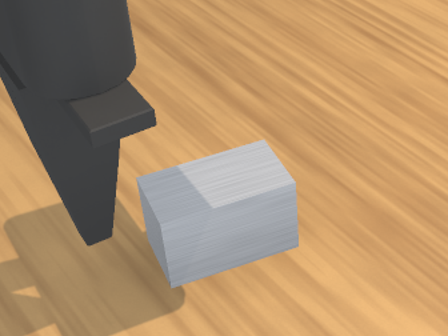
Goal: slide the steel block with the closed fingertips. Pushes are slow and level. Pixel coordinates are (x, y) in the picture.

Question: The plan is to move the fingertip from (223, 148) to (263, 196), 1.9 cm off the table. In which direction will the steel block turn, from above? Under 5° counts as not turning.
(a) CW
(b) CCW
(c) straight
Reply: a
